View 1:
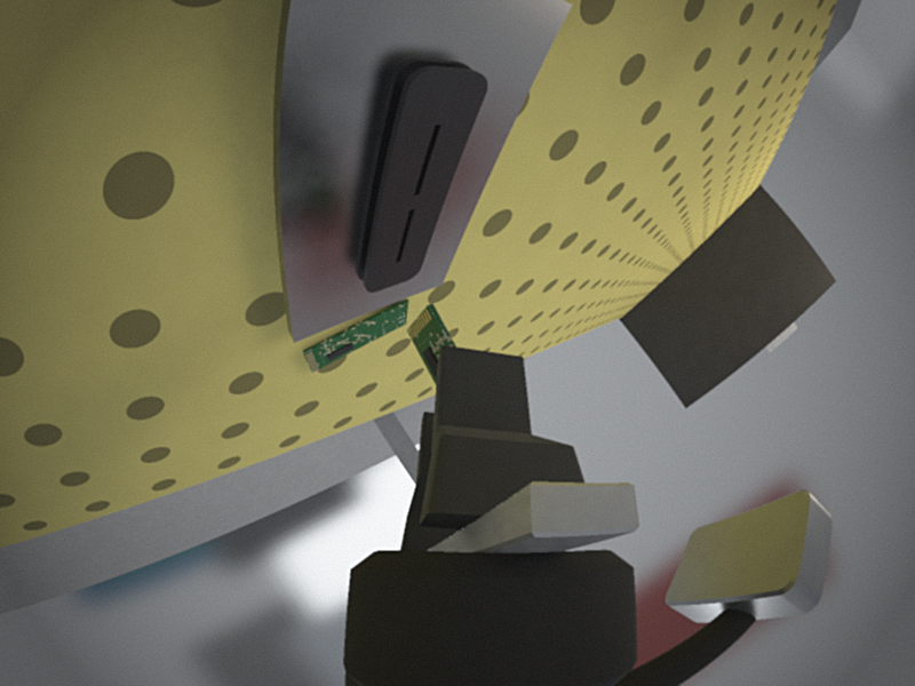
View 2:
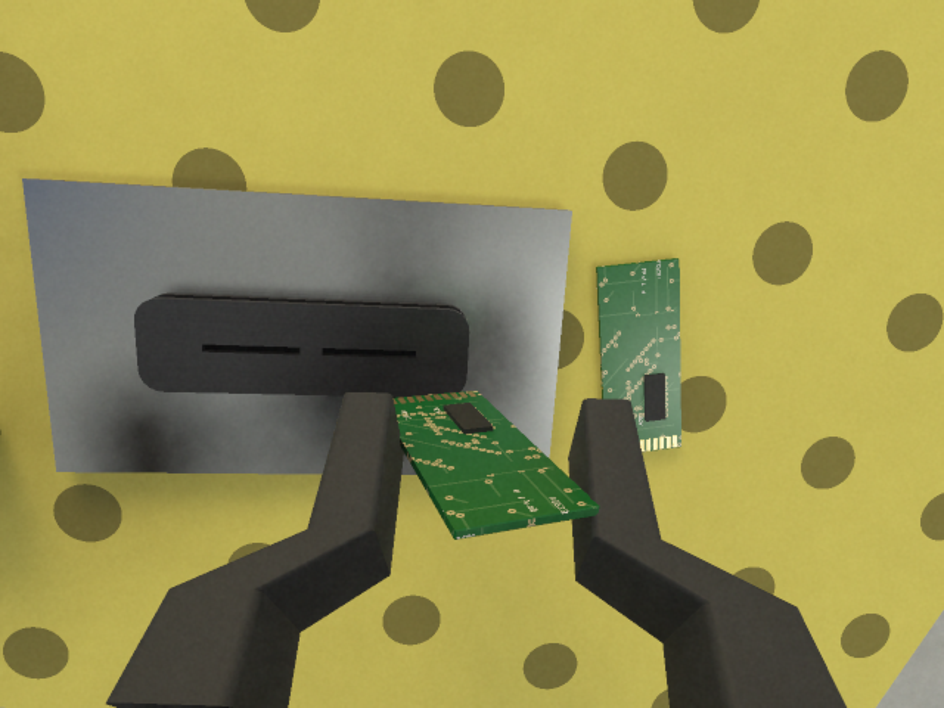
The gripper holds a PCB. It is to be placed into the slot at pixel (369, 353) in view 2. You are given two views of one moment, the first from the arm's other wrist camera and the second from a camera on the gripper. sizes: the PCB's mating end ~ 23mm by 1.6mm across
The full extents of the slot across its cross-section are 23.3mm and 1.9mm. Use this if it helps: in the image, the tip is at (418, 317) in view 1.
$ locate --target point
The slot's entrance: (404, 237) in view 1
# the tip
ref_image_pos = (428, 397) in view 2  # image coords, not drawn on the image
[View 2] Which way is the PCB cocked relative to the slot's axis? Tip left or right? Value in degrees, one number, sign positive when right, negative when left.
-14
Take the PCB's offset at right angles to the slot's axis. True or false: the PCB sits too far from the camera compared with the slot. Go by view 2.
True
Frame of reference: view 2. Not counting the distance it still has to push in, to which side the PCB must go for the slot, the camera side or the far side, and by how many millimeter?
To the camera side, 4 mm.
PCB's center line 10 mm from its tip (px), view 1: (433, 344)
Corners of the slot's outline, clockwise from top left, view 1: (409, 210), (415, 208), (400, 261), (395, 262)
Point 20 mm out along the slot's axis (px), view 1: (438, 281)
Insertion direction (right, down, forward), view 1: [-0.57, -0.78, 0.26]
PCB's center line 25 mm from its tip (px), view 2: (463, 440)
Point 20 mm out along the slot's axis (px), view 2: (363, 376)
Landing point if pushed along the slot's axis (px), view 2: (426, 371)
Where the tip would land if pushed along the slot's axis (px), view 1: (385, 270)
